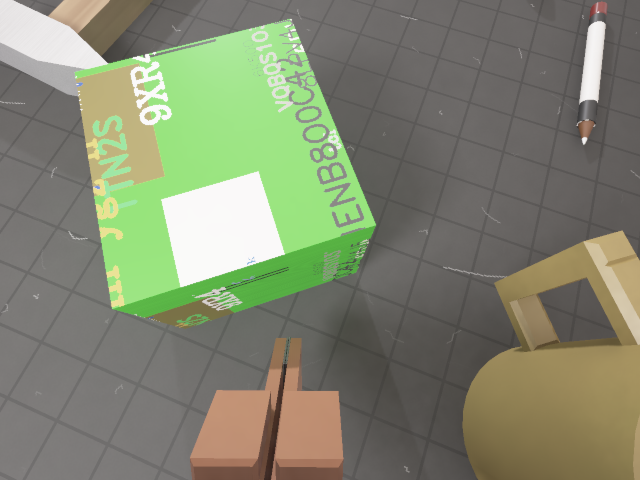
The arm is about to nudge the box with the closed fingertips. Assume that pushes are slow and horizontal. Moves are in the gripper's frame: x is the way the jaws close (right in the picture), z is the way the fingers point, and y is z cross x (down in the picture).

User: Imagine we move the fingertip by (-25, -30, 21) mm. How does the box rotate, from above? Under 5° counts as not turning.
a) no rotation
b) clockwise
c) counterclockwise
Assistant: b
